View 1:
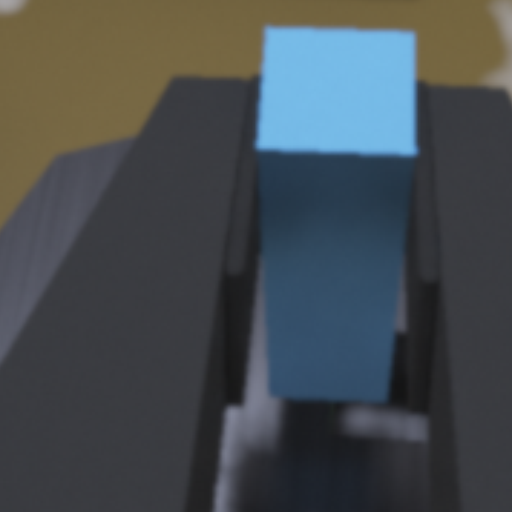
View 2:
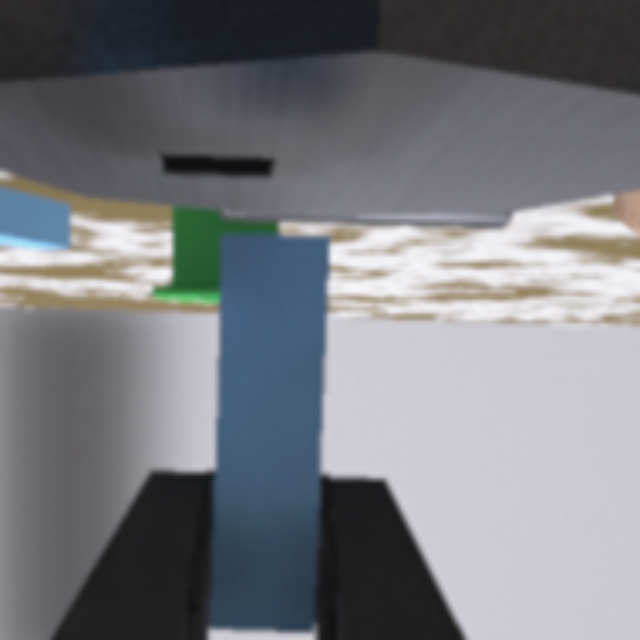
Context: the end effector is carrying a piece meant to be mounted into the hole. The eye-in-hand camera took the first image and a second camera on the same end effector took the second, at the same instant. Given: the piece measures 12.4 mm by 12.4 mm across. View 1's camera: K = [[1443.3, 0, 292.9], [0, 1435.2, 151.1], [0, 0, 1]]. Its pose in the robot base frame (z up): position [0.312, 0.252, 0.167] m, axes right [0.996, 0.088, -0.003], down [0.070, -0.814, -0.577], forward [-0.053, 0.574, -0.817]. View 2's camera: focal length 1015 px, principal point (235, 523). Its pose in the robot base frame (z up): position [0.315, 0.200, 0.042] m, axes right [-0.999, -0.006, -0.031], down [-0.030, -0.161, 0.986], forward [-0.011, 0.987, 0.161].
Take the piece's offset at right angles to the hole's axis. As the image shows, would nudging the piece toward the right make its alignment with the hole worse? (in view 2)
Yes
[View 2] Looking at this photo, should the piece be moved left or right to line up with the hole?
It should be moved left.
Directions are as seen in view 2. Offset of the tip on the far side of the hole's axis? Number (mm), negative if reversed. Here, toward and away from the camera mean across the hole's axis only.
-0.2
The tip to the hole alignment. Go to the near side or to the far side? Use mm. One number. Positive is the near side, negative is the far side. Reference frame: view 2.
-0.2
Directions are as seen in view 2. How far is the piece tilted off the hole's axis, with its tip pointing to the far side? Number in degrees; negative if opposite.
1
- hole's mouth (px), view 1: (393, 384)
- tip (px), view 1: (329, 346)
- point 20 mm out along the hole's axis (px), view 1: (404, 296)
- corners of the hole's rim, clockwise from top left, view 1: (339, 328), (452, 337), (449, 442), (331, 432)
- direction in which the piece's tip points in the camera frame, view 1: [0.00, 0.57, 0.82]
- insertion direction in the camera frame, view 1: [0.00, 0.58, 0.82]
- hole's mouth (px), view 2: (216, 167)
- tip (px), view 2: (275, 241)
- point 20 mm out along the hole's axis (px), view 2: (211, 339)
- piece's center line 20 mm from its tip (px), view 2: (269, 410)
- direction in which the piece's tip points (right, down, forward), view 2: [0.03, -0.99, -0.15]
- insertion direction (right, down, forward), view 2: [0.03, -0.99, -0.16]
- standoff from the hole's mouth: 8.3 mm
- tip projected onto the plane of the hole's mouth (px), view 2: (278, 168)
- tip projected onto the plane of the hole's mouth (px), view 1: (327, 381)
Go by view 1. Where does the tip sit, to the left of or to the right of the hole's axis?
left
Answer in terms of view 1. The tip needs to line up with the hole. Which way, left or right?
right
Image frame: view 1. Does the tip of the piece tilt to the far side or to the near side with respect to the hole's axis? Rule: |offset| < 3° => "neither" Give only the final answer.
neither
